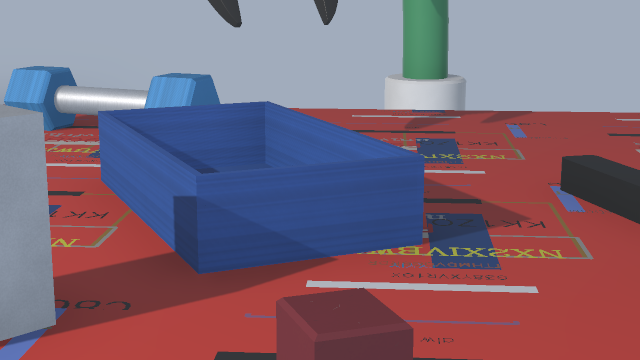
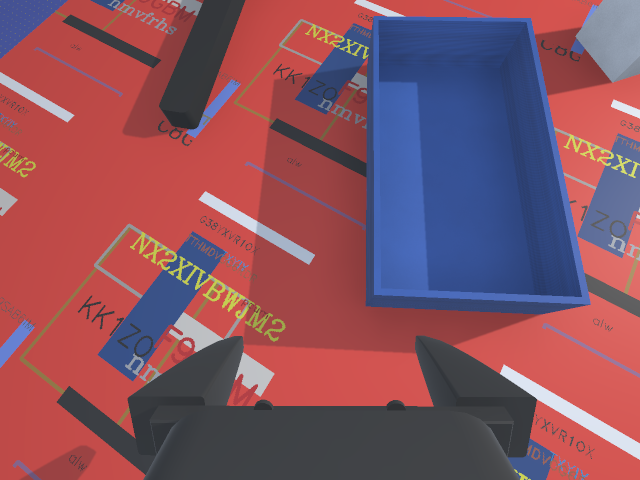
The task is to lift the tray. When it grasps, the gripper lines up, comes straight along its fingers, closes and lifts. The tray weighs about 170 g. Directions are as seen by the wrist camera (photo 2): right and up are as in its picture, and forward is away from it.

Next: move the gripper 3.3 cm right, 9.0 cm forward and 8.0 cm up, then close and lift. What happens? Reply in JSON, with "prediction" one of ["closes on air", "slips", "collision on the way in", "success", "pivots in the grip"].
{"prediction": "success"}
